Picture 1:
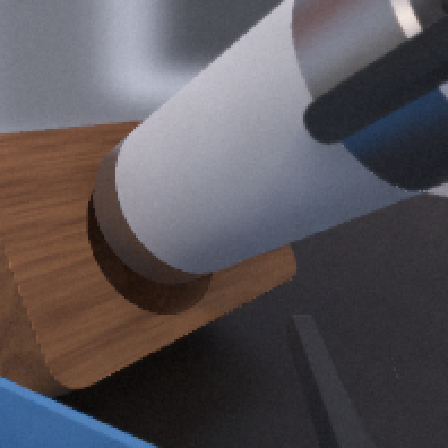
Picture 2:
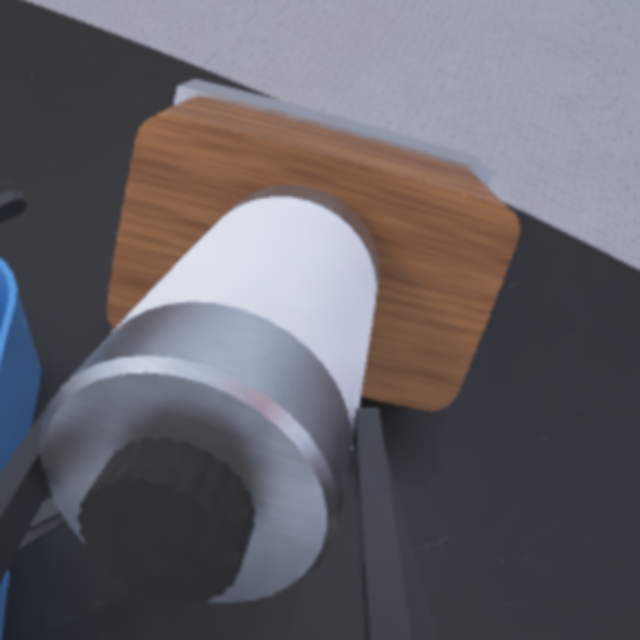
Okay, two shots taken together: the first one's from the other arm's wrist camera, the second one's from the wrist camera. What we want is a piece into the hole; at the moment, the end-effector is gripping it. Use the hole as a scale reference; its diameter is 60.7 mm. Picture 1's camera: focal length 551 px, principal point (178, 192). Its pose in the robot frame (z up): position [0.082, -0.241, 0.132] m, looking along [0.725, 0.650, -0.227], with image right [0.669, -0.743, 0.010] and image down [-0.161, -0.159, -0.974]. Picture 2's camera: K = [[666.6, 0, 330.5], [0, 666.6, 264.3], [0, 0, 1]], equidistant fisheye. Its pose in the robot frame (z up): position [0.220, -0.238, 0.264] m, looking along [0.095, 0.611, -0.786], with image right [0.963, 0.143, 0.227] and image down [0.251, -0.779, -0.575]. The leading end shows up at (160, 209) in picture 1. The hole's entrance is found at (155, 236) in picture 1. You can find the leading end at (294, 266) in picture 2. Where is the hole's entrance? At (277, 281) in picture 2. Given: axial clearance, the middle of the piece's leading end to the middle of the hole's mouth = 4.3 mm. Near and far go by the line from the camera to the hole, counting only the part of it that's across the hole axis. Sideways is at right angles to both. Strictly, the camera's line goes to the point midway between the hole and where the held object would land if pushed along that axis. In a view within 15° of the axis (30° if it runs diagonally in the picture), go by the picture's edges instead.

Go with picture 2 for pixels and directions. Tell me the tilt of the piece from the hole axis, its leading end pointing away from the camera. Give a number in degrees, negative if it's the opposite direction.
-1
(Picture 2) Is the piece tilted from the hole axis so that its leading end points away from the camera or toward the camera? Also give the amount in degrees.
Toward, 1°
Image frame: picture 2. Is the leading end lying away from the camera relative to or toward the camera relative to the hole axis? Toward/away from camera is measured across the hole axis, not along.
Toward
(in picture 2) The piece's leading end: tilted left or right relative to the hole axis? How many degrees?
Right, 7°
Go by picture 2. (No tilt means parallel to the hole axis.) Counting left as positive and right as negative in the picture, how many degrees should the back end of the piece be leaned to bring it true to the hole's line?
-7°
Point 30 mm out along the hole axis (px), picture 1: (207, 206)
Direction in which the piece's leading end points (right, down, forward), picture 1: [-0.56, 0.34, 0.76]
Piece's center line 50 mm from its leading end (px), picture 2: (263, 327)
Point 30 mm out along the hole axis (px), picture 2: (270, 316)
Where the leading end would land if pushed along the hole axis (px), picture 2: (294, 262)
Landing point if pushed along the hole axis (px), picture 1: (154, 213)
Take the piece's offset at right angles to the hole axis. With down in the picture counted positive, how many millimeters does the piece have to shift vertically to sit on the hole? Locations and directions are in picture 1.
7.9 mm
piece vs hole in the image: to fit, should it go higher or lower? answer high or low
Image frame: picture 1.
low
